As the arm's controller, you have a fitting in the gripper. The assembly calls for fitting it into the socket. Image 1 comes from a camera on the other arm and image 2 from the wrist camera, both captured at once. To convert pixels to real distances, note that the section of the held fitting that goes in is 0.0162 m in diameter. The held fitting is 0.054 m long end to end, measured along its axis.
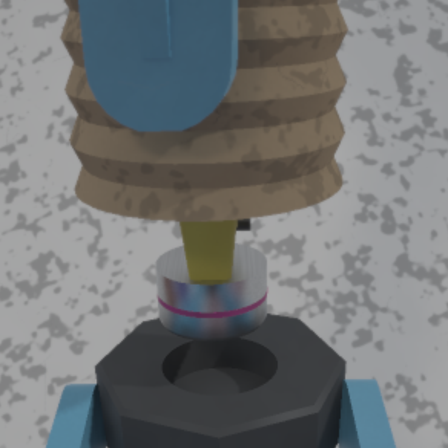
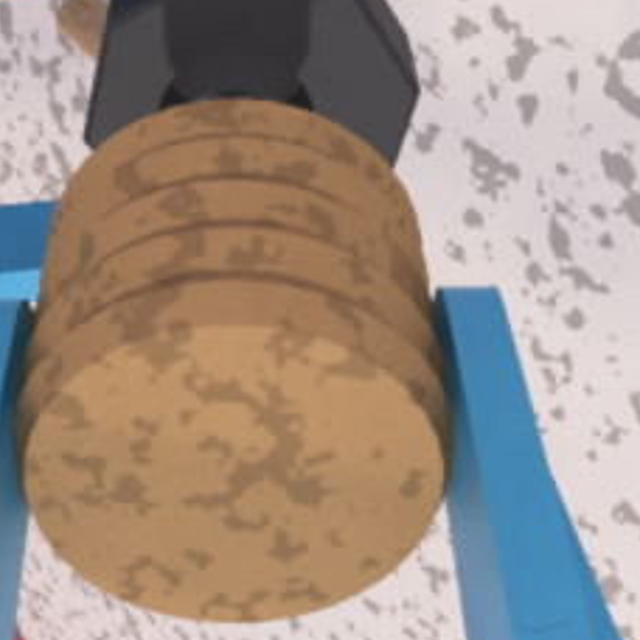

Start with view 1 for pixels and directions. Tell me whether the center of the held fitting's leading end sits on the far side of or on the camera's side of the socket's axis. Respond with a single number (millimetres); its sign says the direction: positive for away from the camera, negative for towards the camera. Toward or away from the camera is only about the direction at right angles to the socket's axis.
0.2
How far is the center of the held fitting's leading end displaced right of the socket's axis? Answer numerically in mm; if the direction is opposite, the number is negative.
-0.8
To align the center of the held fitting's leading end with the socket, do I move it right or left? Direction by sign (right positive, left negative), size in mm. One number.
0.8
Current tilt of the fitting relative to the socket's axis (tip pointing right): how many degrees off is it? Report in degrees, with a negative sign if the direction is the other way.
0
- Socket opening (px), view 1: [219, 364]
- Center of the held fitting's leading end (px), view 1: [213, 316]
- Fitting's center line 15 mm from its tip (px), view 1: [210, 223]
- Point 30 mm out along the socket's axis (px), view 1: [214, 178]
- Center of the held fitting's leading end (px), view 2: [235, 149]
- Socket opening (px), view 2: [235, 119]
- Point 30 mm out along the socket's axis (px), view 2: [235, 268]
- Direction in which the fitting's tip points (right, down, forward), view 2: [-0.01, -0.64, 0.77]
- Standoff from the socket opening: 8.3 mm
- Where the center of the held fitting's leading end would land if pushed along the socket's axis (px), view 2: [235, 113]
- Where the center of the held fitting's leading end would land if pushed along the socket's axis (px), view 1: [214, 363]
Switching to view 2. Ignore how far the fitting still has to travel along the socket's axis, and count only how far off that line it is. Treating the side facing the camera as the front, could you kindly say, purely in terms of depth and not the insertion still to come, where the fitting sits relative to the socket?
In front of it
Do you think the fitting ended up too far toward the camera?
Yes
